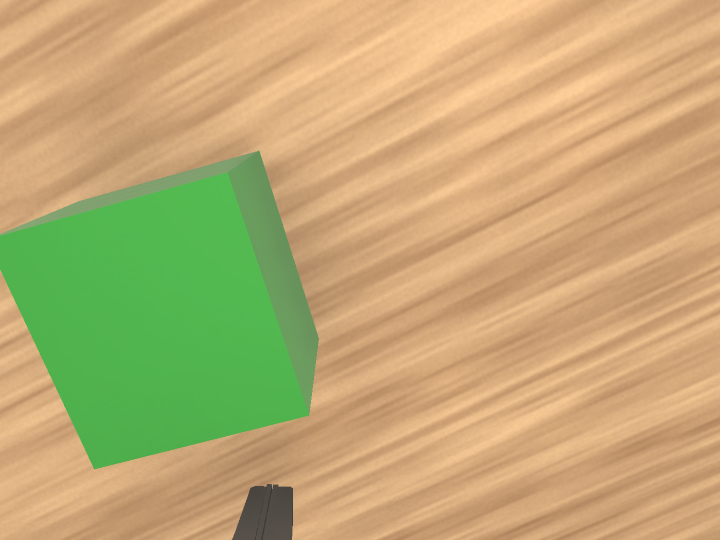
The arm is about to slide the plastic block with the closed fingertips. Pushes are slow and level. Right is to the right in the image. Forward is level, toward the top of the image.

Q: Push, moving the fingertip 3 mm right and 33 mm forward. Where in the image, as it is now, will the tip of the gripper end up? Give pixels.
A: (278, 348)

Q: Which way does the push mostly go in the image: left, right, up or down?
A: up

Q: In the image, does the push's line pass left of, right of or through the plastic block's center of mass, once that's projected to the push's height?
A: Right of it

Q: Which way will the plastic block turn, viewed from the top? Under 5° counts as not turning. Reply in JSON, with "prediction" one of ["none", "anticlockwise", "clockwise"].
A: {"prediction": "anticlockwise"}

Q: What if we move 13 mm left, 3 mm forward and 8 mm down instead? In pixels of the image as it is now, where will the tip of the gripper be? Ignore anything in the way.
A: (215, 461)
